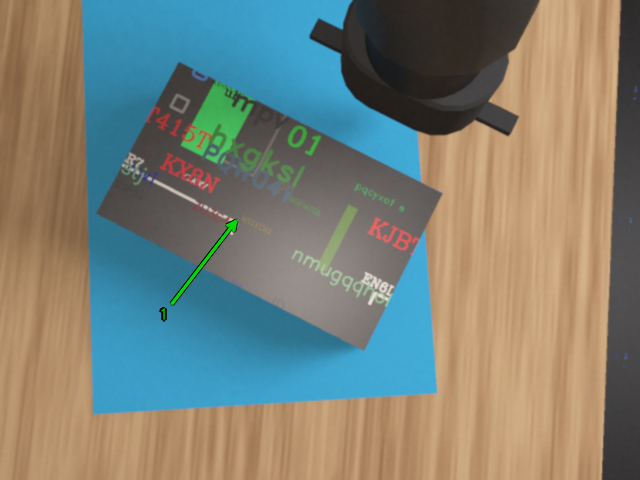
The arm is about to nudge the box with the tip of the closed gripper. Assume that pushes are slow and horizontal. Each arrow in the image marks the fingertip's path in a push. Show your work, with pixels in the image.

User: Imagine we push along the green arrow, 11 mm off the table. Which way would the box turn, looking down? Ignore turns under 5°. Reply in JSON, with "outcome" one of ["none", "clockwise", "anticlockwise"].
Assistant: Center of mass: (272, 209)
Path: (172, 303) to (235, 221)
Looking along the push, its line passes 16 mm left of the center of mass.
Pushing on the left turns it clockwise.
Answer: {"outcome": "clockwise"}
